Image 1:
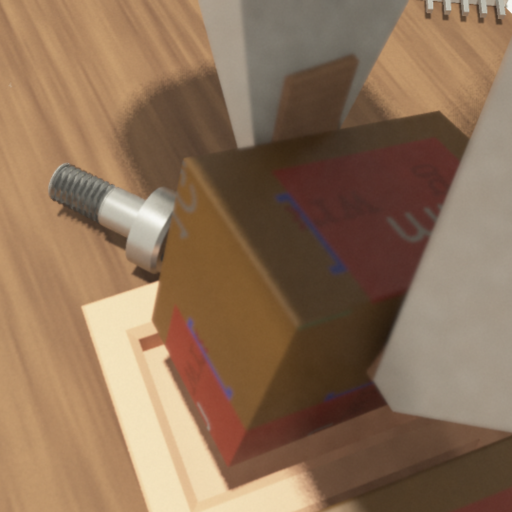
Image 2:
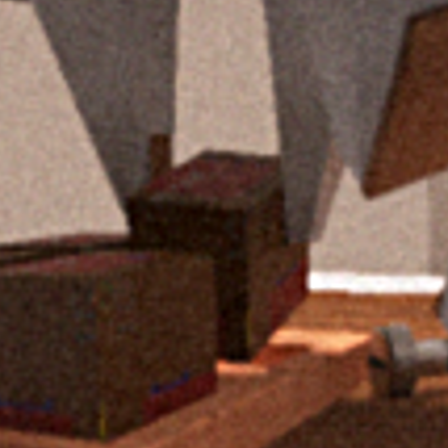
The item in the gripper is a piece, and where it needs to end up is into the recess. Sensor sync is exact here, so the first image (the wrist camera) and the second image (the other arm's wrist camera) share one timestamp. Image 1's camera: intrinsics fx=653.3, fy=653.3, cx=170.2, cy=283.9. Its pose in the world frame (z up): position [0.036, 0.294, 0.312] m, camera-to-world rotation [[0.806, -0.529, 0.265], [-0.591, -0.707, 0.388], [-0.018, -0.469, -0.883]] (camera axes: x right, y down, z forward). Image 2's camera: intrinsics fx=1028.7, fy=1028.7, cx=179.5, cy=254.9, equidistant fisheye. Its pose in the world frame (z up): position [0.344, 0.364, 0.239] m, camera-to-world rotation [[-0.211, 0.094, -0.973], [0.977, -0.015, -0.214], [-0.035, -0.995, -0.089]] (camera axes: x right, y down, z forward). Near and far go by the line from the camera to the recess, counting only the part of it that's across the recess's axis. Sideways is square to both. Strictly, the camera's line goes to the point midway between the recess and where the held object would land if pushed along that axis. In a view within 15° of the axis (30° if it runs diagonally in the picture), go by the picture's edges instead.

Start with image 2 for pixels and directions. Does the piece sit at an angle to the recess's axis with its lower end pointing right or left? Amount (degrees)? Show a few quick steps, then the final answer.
Lower end at (225, 320)
30 mm back along its center line: (225, 211)
If it were straight, that would be at (221, 205)
The difference has a component of 3.1 px right
At about 3.91 px/mm, that's 3.1 / 3.91 = 0.8 mm
Its top leans asin(0.8 / 30) = 2° that way, so its lower end points left
Final answer: 2 deg left

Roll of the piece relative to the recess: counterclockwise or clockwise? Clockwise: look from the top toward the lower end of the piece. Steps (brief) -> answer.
Across its lower end, its midline runs from (172, 312) to (279, 329)
Matched to the recess, that would run from (174, 310) to (278, 330)
So it's rolled about 4° counterclockwise
Final answer: counterclockwise

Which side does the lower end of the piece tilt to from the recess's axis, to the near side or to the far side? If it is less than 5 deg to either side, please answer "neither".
far side

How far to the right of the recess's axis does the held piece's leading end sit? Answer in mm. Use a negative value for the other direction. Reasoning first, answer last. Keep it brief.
Lower end at (225, 320), recess at (228, 351)
Gap along the axis ≈ 8.5 mm
Pushed straight in, it lands at (226, 352)
Its miss has a component of 2.2 px left
Scale that way ≈ 3.79 px/mm
Offset = 2.2 / 3.79 = 0.6 mm
Final answer: -0.6

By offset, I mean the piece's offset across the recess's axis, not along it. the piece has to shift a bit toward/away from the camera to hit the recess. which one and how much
away, 1.0 mm
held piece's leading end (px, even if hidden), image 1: (300, 351)
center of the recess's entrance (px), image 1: (288, 369)
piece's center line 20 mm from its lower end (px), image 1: (336, 283)
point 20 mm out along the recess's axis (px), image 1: (305, 327)
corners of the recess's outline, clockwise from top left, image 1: (137, 335), (364, 259), (449, 404), (198, 500)
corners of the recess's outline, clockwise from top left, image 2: (121, 365), (214, 332), (324, 338), (246, 374)
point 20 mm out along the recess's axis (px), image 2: (226, 276)
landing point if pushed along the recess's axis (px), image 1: (294, 367)
